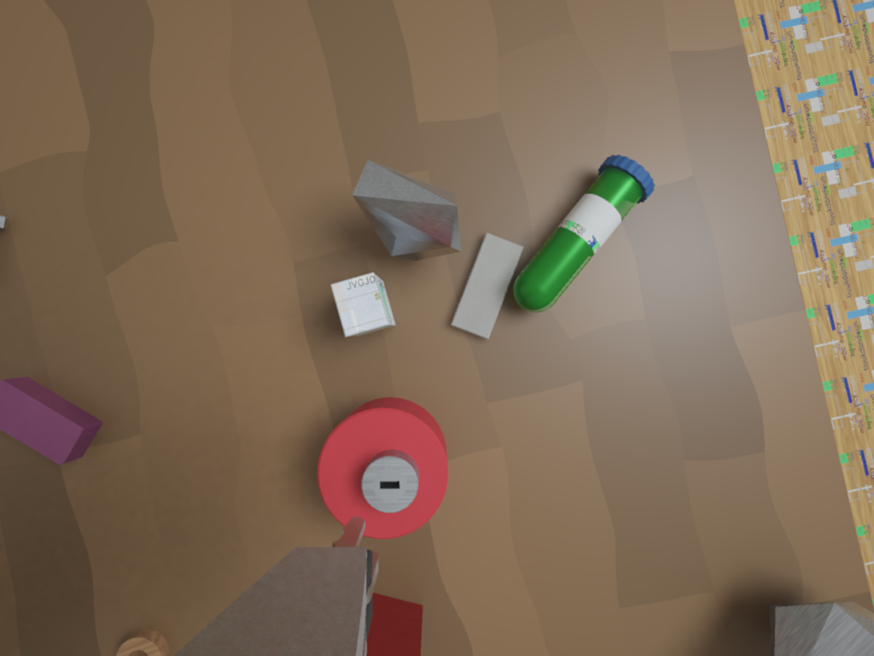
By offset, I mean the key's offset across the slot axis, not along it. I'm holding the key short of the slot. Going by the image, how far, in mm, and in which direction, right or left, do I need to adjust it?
7 mm, right
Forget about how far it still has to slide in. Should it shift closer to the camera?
Yes
